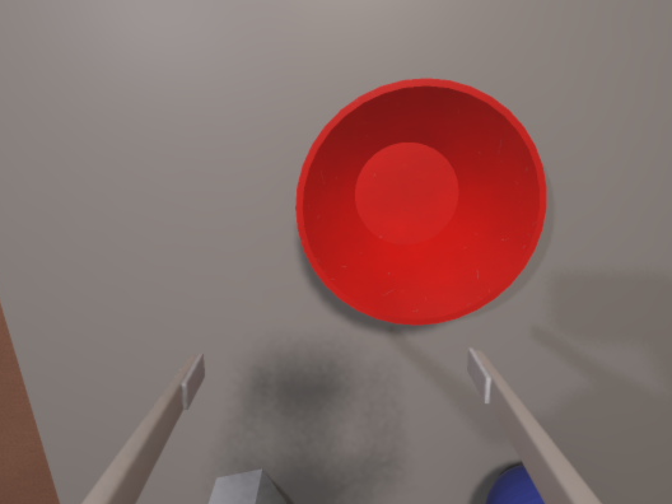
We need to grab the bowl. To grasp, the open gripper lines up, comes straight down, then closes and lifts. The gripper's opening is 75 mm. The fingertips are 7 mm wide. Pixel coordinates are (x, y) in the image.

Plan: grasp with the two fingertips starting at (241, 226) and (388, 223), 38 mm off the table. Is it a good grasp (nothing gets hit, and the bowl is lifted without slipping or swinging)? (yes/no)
no
